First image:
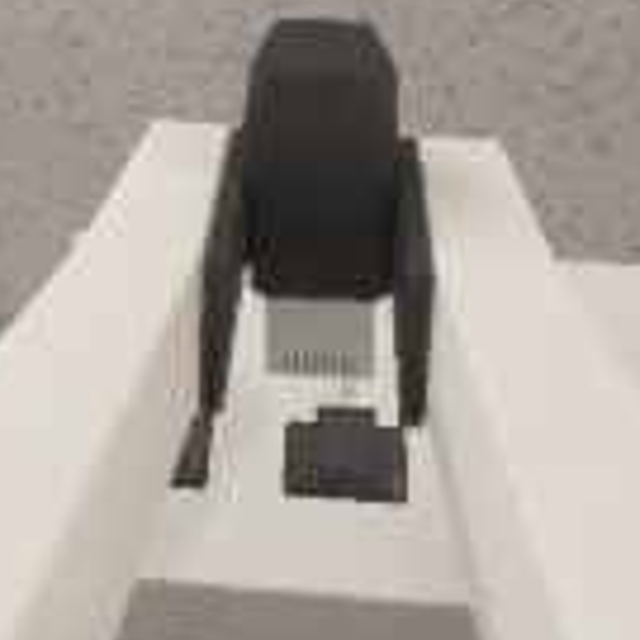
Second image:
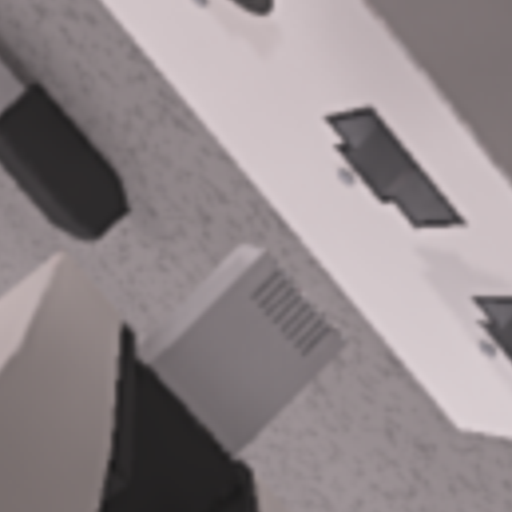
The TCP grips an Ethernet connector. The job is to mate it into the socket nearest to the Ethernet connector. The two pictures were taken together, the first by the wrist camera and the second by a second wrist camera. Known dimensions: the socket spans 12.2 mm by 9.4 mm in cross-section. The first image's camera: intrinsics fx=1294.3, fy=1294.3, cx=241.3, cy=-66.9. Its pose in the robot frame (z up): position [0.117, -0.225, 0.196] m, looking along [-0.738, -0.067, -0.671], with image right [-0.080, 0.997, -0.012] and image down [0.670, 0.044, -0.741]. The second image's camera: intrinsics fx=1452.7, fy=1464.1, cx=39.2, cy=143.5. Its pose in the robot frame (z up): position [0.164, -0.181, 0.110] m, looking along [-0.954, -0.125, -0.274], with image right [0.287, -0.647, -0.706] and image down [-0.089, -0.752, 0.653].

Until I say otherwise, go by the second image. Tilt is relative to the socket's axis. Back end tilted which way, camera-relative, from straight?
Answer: Away from the camera.

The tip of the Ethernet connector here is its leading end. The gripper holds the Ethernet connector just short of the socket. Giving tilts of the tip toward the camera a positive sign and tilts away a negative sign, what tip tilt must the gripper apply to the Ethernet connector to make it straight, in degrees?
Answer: -9°

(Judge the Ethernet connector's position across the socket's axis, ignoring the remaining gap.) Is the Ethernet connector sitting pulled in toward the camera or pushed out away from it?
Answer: Pushed out away from the camera, 6.8 mm.
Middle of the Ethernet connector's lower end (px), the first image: (320, 353)
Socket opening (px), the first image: (345, 461)
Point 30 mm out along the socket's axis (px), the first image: (357, 318)
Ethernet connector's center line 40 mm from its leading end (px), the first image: (321, 70)
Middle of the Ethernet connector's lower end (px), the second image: (295, 291)
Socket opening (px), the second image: (393, 169)
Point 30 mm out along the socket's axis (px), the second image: (167, 404)
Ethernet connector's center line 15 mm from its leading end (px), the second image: (180, 406)
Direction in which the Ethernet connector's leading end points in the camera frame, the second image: [0.72, -0.68, 0.11]
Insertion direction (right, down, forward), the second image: [0.71, -0.65, 0.27]
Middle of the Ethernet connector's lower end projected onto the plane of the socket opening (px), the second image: (382, 200)
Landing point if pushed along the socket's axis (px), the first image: (317, 409)

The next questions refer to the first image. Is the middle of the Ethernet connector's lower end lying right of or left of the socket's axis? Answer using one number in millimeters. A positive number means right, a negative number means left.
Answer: -3.6

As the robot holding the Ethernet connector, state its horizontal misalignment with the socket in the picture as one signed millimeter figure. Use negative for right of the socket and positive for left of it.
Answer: +3.6 mm

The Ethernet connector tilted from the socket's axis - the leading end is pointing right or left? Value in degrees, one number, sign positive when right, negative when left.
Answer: 2
